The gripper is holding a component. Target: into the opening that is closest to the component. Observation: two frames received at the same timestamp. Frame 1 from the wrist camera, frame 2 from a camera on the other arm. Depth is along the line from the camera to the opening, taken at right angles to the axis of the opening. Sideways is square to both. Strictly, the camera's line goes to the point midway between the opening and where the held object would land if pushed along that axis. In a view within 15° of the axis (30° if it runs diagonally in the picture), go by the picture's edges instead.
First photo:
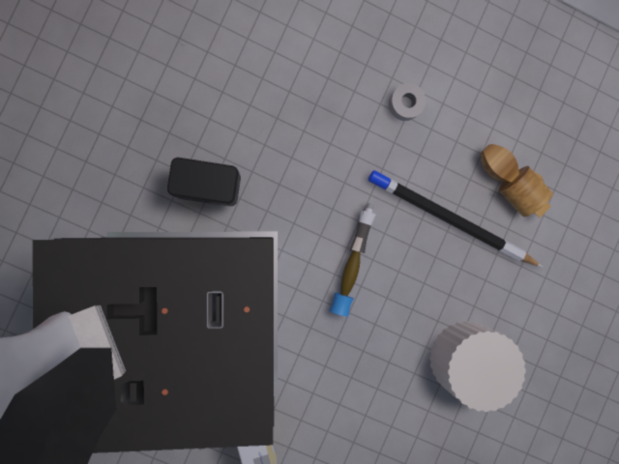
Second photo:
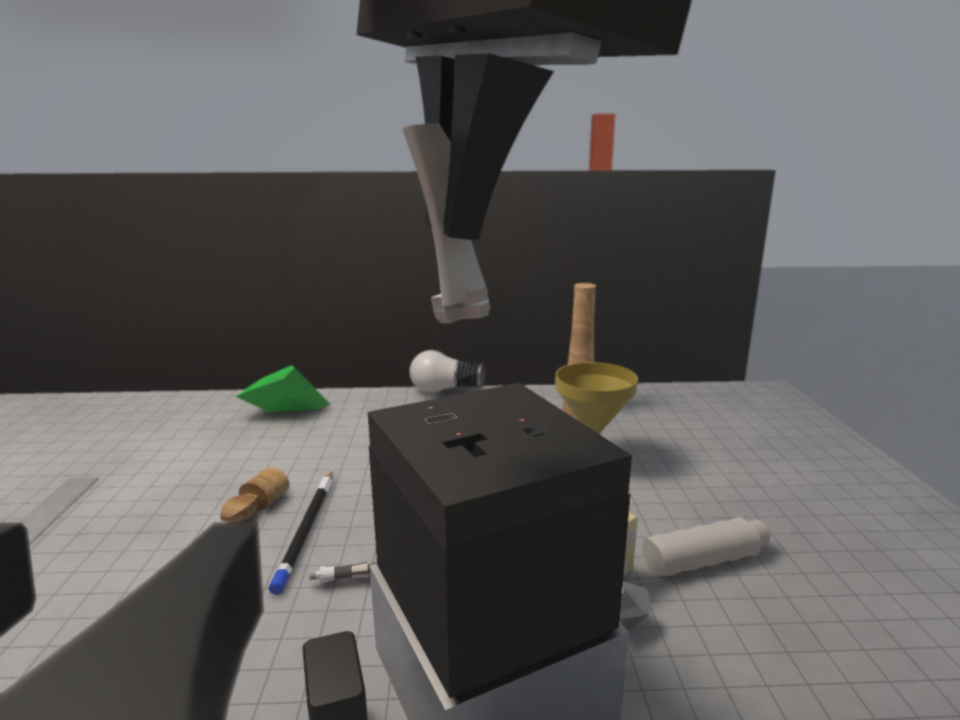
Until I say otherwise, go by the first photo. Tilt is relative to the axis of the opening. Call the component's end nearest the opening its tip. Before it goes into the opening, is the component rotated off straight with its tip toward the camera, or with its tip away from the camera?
It's rotated with its tip away from the camera.
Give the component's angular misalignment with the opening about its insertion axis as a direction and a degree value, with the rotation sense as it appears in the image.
anticlockwise 21 deg
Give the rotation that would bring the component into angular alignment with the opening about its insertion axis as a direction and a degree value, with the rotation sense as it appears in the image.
clockwise 21 deg
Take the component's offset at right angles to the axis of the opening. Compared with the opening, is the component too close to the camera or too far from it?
Too close
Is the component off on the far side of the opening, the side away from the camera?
No
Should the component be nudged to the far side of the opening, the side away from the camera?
Yes
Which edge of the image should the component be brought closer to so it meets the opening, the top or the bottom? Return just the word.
top
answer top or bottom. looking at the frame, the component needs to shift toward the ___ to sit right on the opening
top
